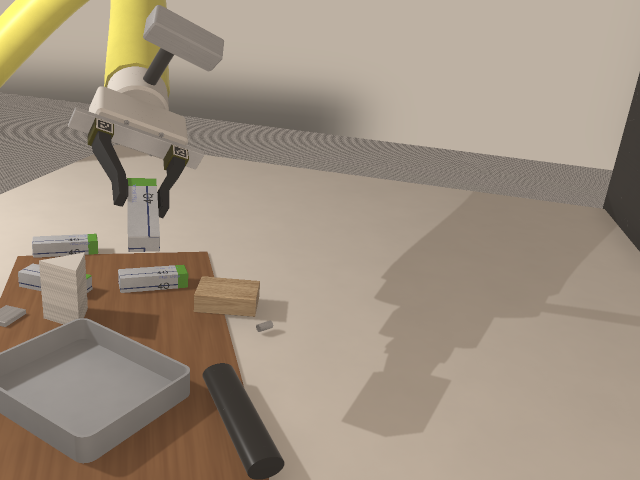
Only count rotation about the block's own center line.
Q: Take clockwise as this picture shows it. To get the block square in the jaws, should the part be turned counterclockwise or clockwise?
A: clockwise
